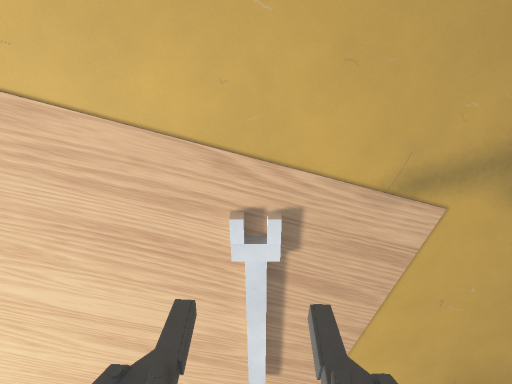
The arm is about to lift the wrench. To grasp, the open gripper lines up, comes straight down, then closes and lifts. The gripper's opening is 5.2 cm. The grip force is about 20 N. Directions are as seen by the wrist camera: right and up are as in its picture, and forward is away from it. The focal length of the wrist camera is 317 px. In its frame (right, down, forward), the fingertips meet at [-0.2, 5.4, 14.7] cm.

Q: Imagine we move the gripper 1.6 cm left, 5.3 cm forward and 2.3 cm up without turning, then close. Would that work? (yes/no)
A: no

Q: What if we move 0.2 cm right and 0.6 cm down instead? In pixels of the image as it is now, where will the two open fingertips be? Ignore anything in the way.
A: [200, 320] and [312, 324]

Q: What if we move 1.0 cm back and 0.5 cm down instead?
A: [191, 326] and [312, 331]
